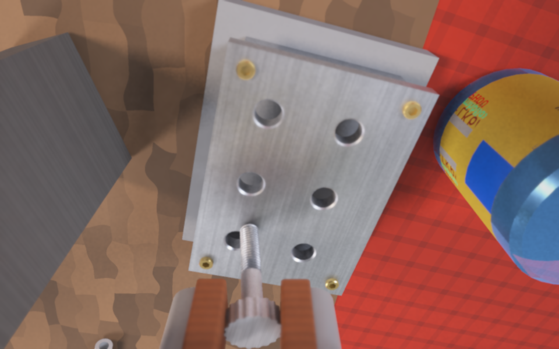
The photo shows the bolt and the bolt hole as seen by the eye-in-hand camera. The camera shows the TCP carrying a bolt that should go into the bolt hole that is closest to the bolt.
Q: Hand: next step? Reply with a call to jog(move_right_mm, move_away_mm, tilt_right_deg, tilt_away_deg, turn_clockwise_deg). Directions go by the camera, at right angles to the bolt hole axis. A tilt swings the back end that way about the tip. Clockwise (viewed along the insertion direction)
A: jog(-3.7, 5.4, -5, -5, 0)
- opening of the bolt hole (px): (236, 241)
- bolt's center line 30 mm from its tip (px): (252, 313)
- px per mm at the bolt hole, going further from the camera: 2.3
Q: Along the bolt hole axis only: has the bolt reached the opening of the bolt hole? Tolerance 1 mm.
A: yes
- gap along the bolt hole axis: 0.5 mm
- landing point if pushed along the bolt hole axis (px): (249, 229)
